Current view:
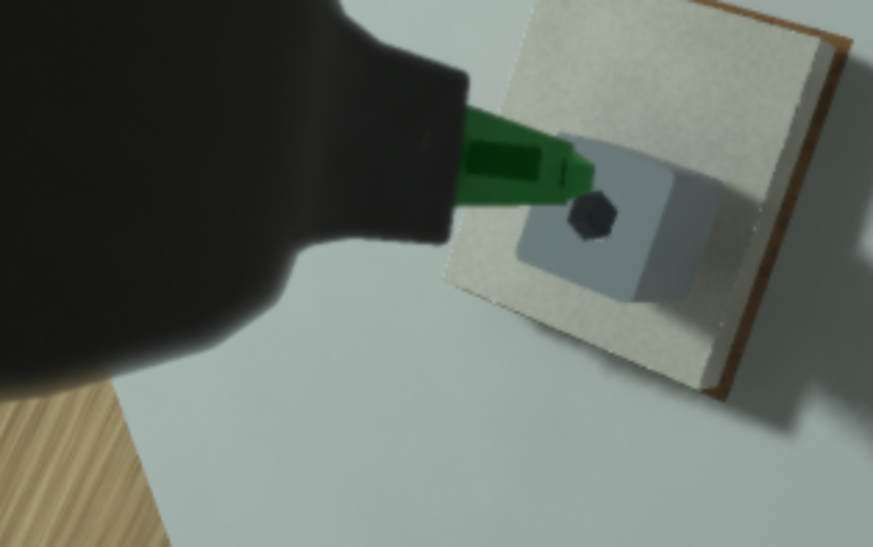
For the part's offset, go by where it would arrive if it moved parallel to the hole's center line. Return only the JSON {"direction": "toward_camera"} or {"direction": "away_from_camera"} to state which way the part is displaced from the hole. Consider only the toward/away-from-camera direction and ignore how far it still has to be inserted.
{"direction": "toward_camera"}
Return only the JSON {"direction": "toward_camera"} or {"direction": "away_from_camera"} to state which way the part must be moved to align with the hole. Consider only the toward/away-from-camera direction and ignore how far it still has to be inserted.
{"direction": "away_from_camera"}
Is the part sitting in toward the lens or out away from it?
in
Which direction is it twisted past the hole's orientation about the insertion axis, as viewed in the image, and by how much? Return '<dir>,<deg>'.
counterclockwise,13.2
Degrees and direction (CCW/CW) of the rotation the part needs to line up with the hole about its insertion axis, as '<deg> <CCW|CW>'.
13.2 CW
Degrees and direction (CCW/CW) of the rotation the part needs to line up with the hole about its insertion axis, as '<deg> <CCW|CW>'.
13.2 CW
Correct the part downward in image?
Yes
